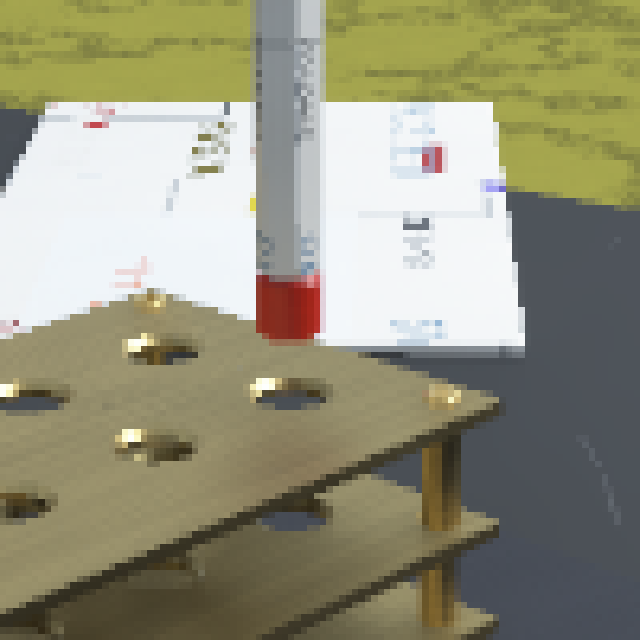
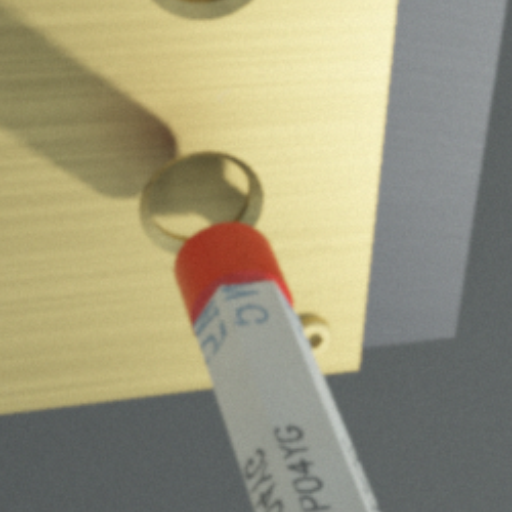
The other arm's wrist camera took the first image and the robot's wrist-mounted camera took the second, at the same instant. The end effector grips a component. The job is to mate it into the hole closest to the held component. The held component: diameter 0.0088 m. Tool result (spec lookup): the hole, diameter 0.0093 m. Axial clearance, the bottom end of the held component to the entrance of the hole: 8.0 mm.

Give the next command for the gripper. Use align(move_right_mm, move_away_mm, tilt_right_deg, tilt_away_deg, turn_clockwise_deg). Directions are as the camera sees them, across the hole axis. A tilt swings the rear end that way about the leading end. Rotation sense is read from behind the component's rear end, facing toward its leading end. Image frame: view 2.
align(0.1, 0.0, 0, 0, 0)
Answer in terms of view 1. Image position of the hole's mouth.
(290, 392)
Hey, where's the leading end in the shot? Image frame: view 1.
(290, 334)
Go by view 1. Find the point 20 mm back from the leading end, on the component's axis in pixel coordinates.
(288, 183)
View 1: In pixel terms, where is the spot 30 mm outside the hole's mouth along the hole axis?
(289, 167)
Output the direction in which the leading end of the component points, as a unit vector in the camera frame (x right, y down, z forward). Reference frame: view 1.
[0.03, 0.93, 0.36]
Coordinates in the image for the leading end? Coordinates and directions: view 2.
(221, 257)
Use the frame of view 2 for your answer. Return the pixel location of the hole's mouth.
(202, 205)
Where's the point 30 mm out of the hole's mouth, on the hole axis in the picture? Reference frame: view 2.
(286, 424)
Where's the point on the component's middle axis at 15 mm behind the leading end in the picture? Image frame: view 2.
(263, 367)
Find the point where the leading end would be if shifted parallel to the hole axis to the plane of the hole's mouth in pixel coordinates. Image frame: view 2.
(201, 206)
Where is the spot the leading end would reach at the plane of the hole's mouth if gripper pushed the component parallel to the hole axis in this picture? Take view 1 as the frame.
(290, 392)
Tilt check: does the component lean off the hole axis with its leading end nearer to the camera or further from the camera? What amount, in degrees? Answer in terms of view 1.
0°
